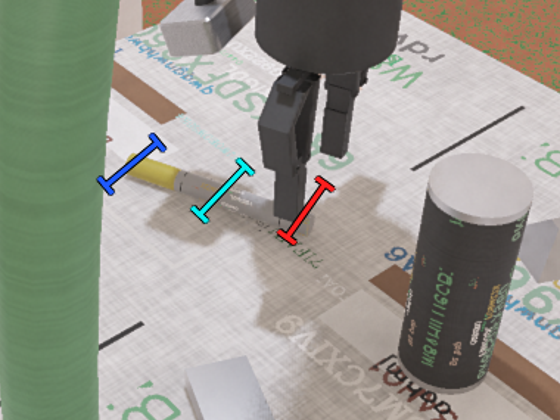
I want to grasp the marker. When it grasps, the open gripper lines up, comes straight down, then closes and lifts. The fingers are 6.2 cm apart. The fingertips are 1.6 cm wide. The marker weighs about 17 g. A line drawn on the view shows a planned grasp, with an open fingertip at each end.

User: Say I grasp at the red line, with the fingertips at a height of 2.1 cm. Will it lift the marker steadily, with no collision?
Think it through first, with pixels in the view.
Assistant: Open fingertips: (286, 237) and (324, 183)
Way in: clear.
Between the pads: nothing. They close 0.5 cm short of it.
Answer: No
